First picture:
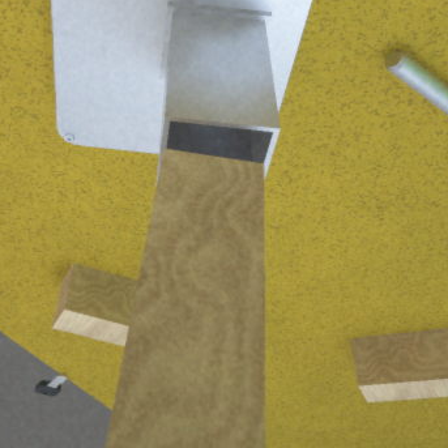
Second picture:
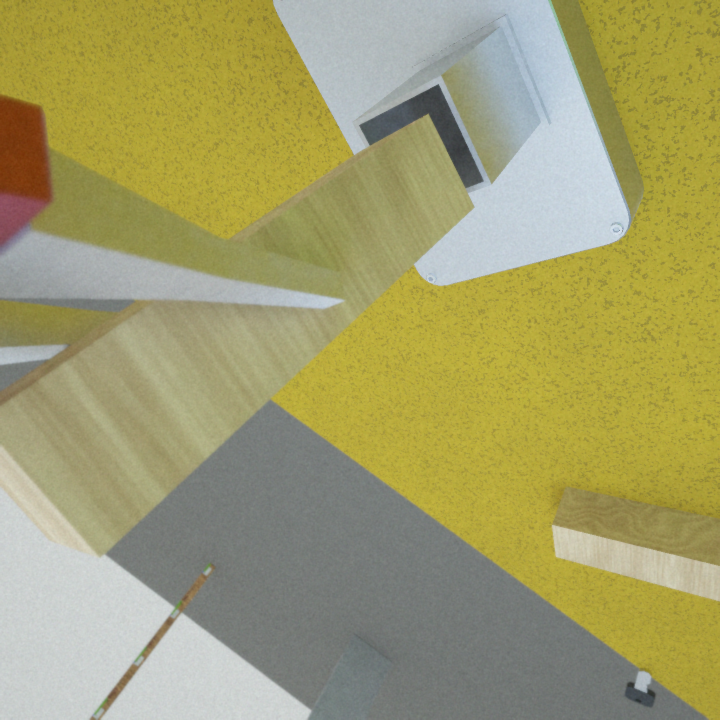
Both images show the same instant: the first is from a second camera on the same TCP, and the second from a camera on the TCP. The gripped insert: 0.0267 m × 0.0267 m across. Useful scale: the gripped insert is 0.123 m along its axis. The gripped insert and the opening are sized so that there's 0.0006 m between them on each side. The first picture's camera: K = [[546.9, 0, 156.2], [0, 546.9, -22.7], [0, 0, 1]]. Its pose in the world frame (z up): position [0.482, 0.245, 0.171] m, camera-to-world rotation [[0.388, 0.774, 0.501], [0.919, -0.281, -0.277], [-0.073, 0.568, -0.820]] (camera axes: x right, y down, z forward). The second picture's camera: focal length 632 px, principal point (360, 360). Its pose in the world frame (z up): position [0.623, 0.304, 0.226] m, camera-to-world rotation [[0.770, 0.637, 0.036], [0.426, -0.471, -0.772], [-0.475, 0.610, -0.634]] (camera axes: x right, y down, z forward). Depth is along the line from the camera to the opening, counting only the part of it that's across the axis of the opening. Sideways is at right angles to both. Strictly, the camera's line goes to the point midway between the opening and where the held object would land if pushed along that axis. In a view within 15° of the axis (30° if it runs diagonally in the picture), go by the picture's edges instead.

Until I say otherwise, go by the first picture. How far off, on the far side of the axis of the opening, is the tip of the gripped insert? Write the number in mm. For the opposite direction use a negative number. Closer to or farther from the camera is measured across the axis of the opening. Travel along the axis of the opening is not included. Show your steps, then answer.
The first picture: tip at (209, 188), opening at (214, 158)
The second picture: tip at (415, 178), opening at (420, 152)
Let g be the gap along the axis, d the offset away from the first picture's camera, and s the offset to the right in the first picture
s ≈ -1.5 mm
In the first picture it looks 7.9 mm out along the axis: 0.8 g + 0.6 d = 7.9
In the second picture it looks 4.1 mm across the axis (down is positive): 0.99 d + 0.16 s = 4.1
Solving: g = 6.6 mm, d = 4.4 mm
Answer: 4.4
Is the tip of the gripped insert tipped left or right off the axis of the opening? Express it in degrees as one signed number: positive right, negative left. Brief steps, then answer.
Tip at (209, 188)
50 mm back along its center line: (189, 397)
If it were straight, that would be at (211, 406)
The difference has a component of 21.7 px left
At about 4.98 px/mm, that's 21.7 / 4.98 = 4.4 mm
Its tail end leans asin(4.4 / 50) = 5° that way, so its tip points right
Answer: 5
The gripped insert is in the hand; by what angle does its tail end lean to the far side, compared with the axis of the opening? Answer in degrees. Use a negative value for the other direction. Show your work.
Tip at (209, 188)
50 mm back along its center line: (189, 397)
If it were straight, that would be at (211, 406)
The difference has a component of 6.5 px to the near side
At about 1.91 px/mm, that's 6.5 / 1.91 = 3.4 mm
Its tail end leans asin(3.4 / 50) = 4° that way, so its tip points to the far side
Answer: -4
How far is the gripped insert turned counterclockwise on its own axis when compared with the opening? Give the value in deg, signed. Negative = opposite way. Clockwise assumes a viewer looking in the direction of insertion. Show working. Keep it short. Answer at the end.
Across its tip, its midline runs from (162, 181) to (258, 196)
Matched to the opening, that would run from (162, 179) to (257, 198)
So it's rolled about 3° counterclockwise
Answer: 3
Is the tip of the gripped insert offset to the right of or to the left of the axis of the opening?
left
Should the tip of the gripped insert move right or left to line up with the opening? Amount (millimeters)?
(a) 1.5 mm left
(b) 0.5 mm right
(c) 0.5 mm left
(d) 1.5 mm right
d
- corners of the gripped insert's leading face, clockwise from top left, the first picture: (163, 148), (264, 163), (252, 226), (160, 211)
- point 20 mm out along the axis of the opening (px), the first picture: (215, 225)
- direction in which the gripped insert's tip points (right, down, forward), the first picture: [0.16, -0.51, 0.84]
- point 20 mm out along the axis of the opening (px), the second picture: (387, 183)
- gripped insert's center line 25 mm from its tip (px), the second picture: (363, 219)
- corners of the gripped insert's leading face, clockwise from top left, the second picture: (359, 151), (428, 113), (474, 207), (403, 233)
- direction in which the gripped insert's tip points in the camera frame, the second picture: [0.57, -0.57, 0.59]
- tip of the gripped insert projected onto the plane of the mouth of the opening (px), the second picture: (424, 168)
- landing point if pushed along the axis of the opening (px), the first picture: (209, 168)
